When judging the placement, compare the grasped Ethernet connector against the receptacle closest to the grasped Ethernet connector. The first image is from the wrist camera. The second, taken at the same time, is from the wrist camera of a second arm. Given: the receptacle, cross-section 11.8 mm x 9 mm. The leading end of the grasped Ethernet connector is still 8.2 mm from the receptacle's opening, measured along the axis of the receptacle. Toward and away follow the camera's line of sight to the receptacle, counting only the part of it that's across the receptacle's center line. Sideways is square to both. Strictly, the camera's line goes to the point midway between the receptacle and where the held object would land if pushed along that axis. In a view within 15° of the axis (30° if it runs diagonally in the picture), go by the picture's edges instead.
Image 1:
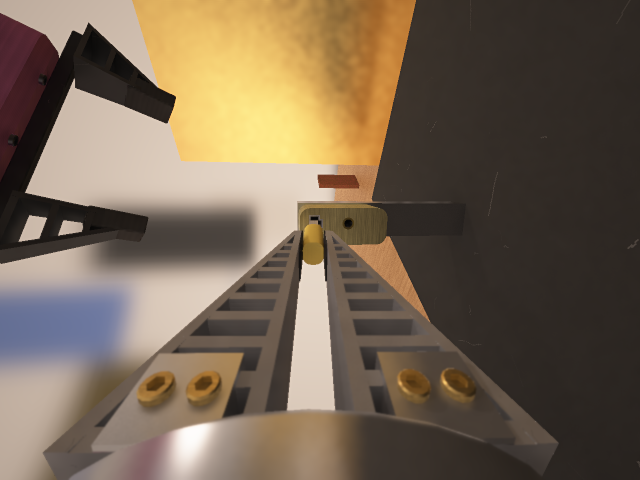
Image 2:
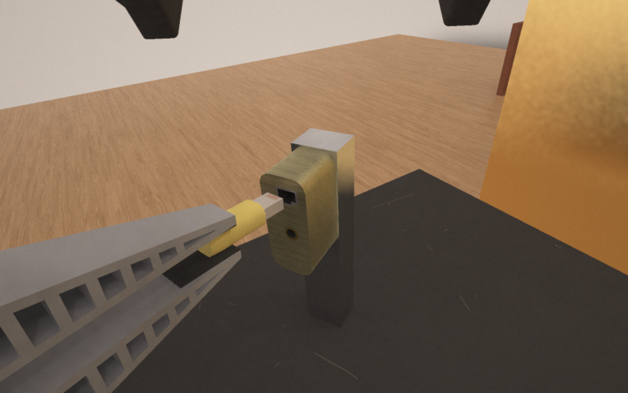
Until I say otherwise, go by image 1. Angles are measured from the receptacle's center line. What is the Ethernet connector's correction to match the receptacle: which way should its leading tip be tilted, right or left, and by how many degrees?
Left, 5 degrees

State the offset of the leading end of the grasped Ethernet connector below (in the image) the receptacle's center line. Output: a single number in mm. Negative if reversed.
1.5

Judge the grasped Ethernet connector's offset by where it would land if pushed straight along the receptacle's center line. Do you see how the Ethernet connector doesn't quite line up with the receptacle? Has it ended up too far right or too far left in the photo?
It's ended up too far left.

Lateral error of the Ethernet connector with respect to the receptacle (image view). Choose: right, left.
Left

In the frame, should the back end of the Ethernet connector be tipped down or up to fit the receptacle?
up
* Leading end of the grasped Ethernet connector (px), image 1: (313, 227)
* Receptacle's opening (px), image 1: (314, 223)
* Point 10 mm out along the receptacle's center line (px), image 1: (315, 225)
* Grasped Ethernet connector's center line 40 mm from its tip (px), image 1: (313, 247)
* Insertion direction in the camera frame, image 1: [-0.12, -0.18, 0.98]
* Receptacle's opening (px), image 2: (286, 195)
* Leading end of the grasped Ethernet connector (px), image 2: (275, 200)
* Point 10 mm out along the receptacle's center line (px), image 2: (276, 204)
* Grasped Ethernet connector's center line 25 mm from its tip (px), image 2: (241, 220)
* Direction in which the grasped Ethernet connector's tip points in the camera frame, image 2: [0.62, -0.39, 0.68]
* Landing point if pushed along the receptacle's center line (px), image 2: (284, 192)
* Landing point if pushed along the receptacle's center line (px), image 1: (312, 225)
